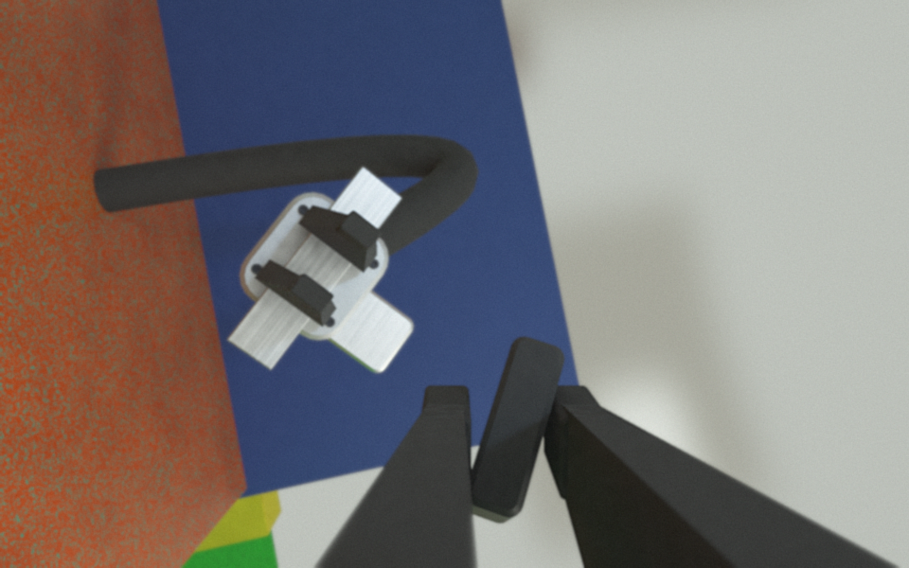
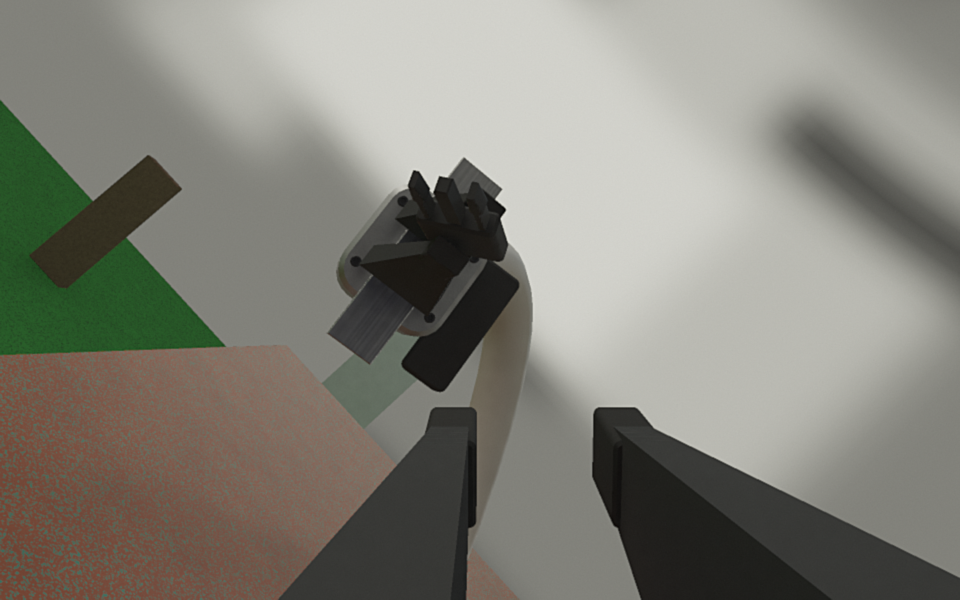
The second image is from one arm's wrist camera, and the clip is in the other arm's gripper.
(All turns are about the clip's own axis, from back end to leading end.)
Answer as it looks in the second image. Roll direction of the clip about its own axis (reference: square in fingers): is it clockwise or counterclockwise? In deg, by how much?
counterclockwise, 18.8°
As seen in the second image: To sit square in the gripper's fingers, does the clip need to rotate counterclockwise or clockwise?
clockwise
